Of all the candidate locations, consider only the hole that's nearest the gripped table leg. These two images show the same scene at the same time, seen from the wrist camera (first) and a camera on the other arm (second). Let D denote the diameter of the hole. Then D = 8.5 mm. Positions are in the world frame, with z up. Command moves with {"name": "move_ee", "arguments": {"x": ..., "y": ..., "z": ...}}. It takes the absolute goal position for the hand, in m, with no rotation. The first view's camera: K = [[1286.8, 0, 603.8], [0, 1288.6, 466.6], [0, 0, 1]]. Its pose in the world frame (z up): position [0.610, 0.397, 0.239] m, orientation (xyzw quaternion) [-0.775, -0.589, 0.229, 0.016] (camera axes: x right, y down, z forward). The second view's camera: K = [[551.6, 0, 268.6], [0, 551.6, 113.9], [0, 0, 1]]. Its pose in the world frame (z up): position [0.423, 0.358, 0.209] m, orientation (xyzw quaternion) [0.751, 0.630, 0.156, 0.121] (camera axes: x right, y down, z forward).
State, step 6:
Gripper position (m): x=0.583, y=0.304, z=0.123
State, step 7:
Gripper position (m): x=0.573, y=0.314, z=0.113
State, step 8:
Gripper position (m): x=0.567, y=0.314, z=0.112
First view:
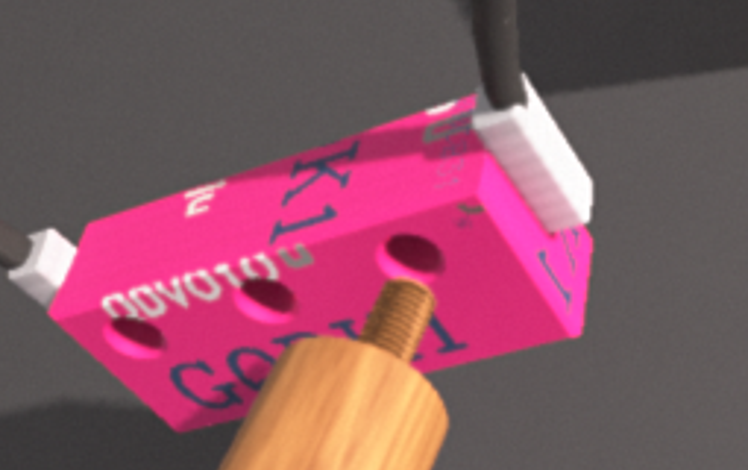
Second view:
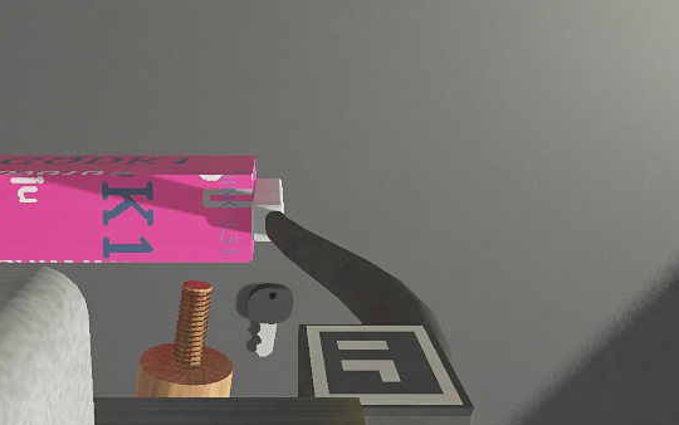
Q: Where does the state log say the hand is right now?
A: x=0.567, y=0.314, z=0.112
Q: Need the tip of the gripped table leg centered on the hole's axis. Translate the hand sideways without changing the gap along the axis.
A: {"name": "move_ee", "arguments": {"x": 0.567, "y": 0.312, "z": 0.111}}
